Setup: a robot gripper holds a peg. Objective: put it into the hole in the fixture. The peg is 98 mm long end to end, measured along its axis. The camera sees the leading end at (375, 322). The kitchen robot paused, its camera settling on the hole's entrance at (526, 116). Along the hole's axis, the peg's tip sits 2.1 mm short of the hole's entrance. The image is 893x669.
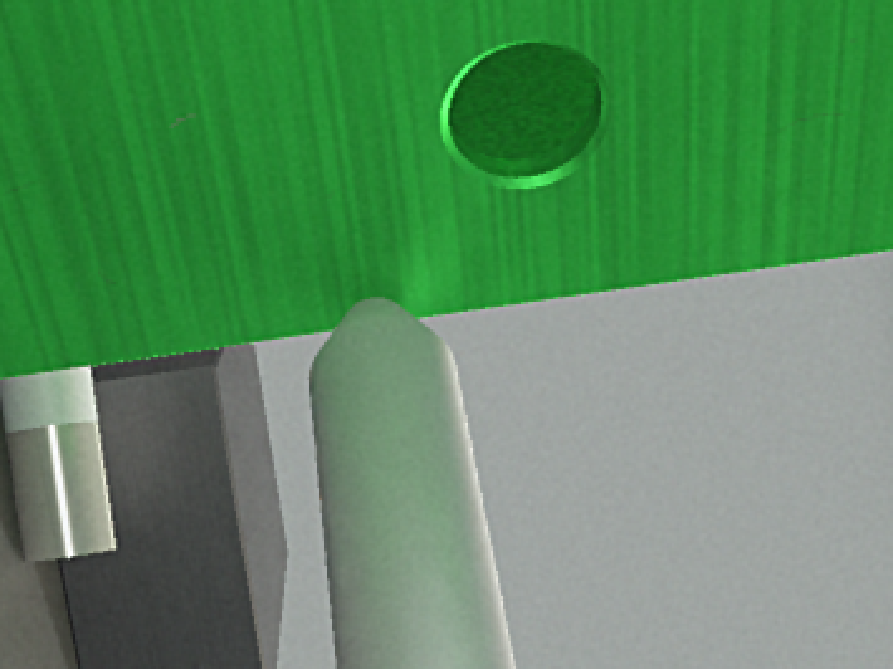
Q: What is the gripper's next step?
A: Shift the peg 19.8 mm to the right and 20.0 mm toward the viewer. Then slide it straight in.
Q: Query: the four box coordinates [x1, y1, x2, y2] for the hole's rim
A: [448, 47, 602, 182]
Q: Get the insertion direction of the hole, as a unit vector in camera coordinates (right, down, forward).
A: [-0.14, -0.66, 0.74]
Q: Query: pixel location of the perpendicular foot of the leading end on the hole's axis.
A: (529, 127)
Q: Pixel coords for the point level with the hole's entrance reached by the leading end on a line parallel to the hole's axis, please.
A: (373, 310)
